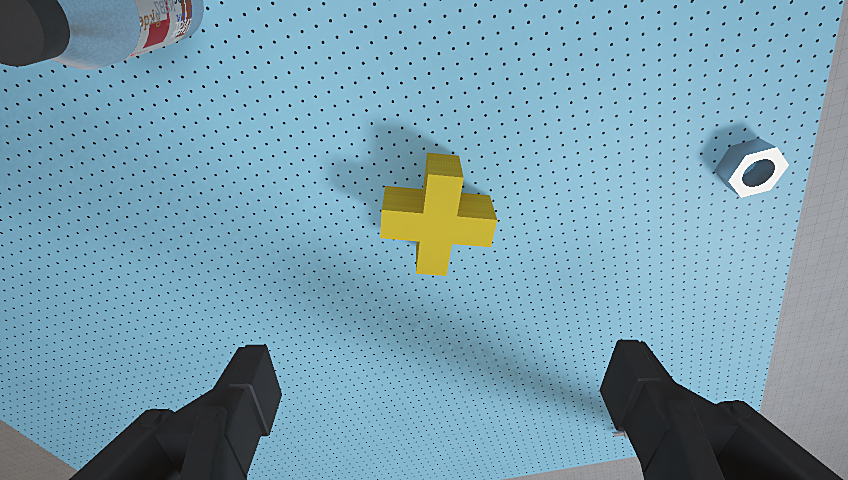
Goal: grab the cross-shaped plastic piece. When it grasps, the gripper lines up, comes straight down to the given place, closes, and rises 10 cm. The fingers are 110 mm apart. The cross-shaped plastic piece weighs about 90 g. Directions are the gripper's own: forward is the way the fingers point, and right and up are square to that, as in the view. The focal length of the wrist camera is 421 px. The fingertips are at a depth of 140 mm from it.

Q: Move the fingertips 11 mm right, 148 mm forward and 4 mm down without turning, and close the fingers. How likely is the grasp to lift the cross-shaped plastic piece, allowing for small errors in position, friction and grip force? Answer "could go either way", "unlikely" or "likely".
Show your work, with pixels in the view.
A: Open fingertips: [360, 181] and [535, 179]
Their height above the table: 30 mm
Way in: clear.
The fingers overlap it by 5 mm from their tips.
Width at the pads: 24 mm
Once gripped, the pads press on it head-on.
Weight: about 90 g
Center of mass: [437, 215], 32 mm horizontally from the middle of where it's gripped
The pads can hold that.
Answer: likely

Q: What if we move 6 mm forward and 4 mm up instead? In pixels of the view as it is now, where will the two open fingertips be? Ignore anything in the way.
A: [278, 347] and [602, 343]

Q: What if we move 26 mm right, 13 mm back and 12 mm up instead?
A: [344, 378] and [721, 373]

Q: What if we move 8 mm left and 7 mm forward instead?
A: [258, 354] and [577, 350]

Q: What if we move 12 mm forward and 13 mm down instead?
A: [291, 367] and [587, 363]

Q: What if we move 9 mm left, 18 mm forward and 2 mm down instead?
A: [265, 334] and [563, 330]
